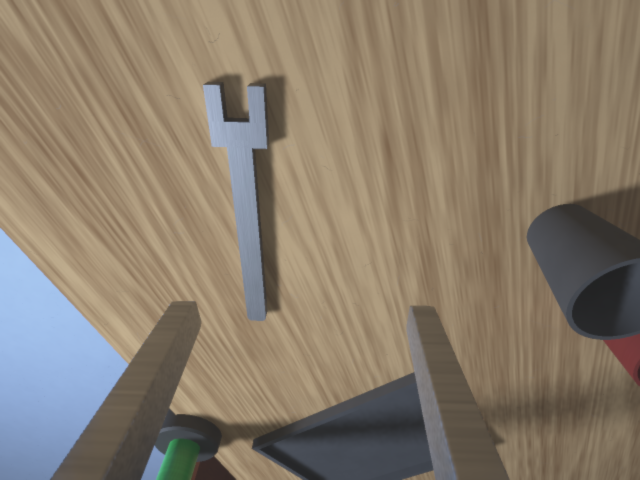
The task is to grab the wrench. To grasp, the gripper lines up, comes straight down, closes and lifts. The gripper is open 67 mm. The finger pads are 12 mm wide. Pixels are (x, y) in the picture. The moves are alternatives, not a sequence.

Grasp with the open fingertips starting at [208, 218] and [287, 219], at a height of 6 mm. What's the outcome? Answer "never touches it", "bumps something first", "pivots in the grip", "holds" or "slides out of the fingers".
holds

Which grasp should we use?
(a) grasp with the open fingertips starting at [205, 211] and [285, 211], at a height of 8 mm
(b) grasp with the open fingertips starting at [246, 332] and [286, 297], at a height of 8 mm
(a)

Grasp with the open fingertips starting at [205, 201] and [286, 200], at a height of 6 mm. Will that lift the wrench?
Yes.

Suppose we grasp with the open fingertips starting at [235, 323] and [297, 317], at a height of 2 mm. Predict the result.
The fingers miss it, and close on air.

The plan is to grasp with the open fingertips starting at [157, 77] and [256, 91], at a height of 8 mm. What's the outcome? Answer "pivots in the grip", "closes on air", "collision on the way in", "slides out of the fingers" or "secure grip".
collision on the way in

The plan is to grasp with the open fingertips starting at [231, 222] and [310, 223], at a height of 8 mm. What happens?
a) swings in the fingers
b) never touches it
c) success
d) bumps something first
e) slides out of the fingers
c

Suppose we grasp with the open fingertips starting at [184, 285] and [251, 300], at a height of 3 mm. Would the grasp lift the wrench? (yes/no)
no

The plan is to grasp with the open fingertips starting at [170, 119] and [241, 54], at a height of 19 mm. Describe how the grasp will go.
The fingers miss it, and close on air.
